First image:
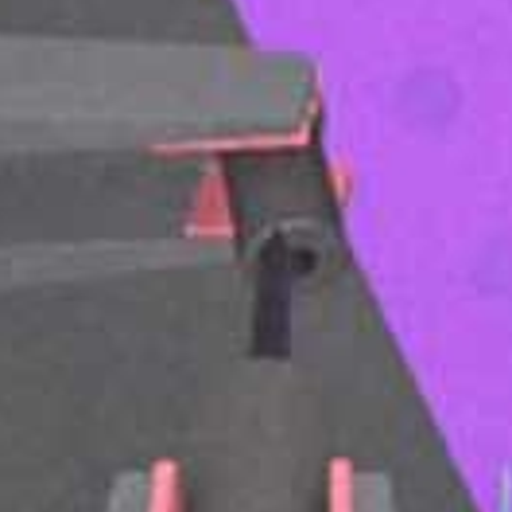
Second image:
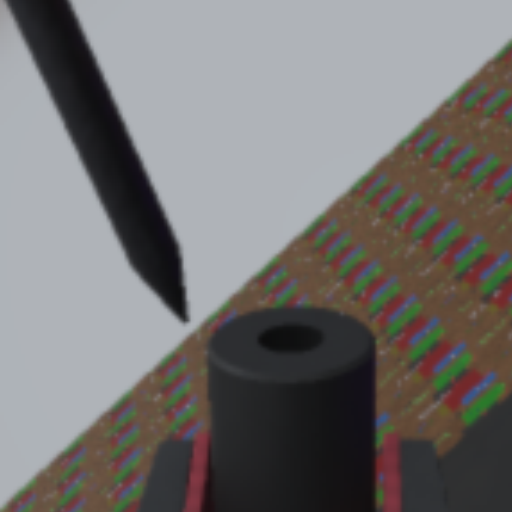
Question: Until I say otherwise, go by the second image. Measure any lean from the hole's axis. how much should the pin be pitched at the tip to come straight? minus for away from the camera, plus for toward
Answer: +4.2°
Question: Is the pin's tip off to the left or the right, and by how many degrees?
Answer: The right, 18.6°
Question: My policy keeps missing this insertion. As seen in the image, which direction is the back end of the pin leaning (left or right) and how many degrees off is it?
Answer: Left, 18.6 degrees
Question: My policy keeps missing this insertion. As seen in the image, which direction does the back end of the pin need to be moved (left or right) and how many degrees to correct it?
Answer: Right, 18.6 degrees
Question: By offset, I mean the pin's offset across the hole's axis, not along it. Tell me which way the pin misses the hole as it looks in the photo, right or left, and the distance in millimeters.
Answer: Left, 8 millimeters
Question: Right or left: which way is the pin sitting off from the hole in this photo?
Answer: left
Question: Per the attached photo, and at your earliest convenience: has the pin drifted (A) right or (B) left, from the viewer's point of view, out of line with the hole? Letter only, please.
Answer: B
